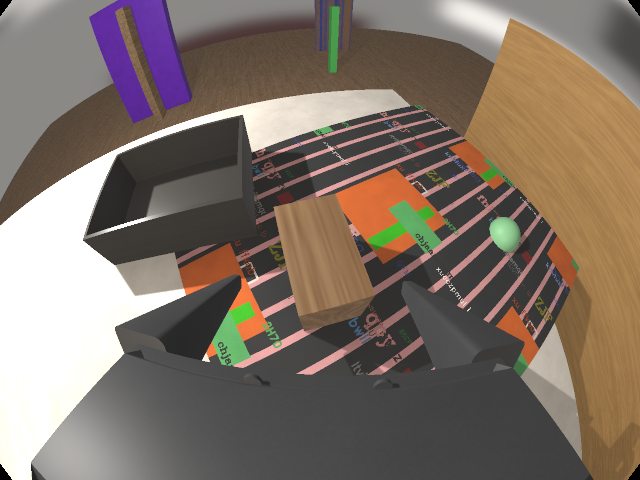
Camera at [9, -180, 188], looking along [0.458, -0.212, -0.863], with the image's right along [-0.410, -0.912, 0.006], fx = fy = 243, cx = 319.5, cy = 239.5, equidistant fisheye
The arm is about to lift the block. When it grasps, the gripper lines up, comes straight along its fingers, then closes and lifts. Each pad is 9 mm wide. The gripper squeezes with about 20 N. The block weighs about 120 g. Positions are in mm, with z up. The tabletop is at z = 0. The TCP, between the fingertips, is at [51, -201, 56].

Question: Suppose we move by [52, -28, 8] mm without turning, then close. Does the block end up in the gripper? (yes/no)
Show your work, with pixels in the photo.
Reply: Open fingertips: [257, 196] and [397, 201]
Their height above the table: 64 mm
Way in: clear.
Between the pads: nothing. They close 9 mm short of it.
Answer: no

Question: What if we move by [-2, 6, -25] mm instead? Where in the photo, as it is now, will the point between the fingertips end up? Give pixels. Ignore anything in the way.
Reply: [314, 303]

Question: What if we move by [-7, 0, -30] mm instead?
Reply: [326, 309]

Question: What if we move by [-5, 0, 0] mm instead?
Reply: [325, 293]

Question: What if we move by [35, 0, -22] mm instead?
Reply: [300, 253]
